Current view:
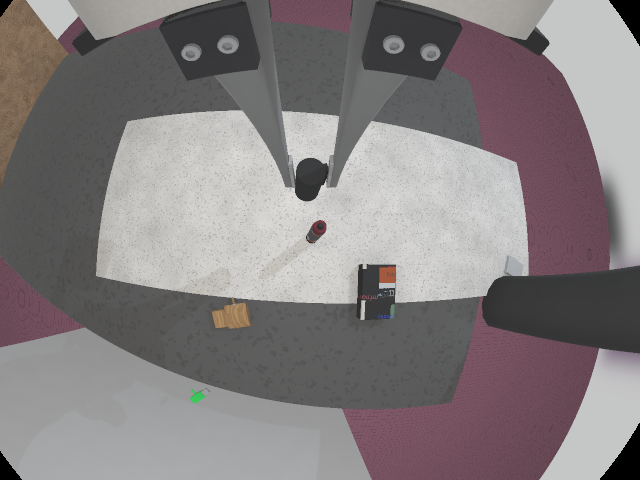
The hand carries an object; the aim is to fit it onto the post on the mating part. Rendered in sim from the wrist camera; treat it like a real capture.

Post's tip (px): (321, 225)
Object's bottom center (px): (306, 190)
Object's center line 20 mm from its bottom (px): (309, 178)
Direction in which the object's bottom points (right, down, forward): [-0.09, 0.13, 0.99]
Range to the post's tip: 17.6 cm
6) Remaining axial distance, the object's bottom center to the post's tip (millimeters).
Unclear from nearly end-on: roughly 23 to 42 mm. A side view would help.
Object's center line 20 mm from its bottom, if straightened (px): (309, 178)
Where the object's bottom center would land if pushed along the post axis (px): (303, 202)
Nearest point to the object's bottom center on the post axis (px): (327, 216)
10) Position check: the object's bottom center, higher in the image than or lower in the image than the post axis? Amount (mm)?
17.0 mm higher
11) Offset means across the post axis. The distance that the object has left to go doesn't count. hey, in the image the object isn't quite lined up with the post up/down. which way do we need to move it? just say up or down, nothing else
down
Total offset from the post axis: 21.5 mm
